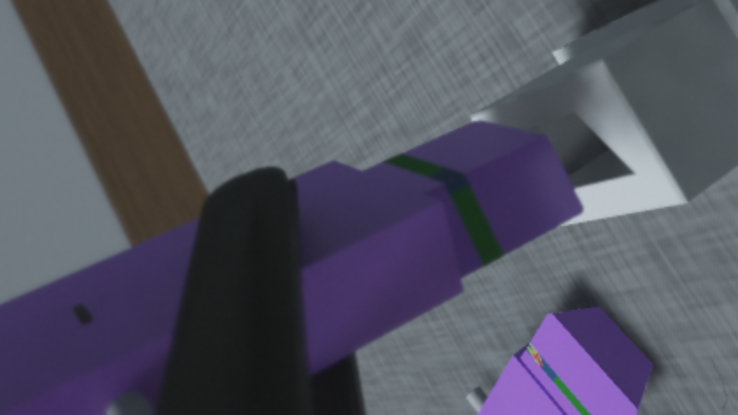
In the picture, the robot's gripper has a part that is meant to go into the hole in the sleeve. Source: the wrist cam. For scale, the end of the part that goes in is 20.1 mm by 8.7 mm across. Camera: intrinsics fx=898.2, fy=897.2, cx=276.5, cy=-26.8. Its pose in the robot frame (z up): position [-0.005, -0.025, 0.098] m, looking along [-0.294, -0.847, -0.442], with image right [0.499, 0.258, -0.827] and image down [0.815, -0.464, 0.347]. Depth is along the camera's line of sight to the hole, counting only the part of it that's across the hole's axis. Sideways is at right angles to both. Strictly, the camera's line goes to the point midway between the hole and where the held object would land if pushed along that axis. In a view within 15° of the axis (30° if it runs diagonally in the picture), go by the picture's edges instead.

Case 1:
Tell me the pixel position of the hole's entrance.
(562, 154)
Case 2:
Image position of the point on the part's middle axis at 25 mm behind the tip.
(352, 239)
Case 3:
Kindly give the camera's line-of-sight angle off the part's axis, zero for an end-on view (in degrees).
55 degrees
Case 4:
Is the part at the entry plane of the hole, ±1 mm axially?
no
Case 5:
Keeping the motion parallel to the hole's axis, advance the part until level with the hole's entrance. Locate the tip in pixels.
(550, 139)
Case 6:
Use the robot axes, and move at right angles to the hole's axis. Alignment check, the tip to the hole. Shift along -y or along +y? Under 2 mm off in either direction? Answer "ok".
ok
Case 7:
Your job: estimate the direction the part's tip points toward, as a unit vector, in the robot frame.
[0.08, -0.01, -1.00]
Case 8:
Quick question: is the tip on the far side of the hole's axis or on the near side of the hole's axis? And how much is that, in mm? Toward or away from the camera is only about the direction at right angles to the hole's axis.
far side, 0.3 mm
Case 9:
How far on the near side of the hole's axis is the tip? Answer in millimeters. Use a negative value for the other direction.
-0.3
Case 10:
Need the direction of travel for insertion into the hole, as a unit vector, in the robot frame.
[0.00, 0.00, -1.00]
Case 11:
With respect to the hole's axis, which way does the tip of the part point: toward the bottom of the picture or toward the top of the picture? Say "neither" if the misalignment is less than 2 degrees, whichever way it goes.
down
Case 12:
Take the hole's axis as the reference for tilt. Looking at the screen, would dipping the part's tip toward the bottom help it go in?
No
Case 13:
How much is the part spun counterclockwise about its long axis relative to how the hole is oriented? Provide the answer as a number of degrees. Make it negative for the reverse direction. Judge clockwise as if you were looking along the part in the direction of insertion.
-22
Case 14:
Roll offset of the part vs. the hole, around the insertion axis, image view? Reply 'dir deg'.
cw 22
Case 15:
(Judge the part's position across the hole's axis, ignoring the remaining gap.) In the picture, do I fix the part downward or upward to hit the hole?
Fix it downward in the picture.
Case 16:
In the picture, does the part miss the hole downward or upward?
It misses upward in the picture.
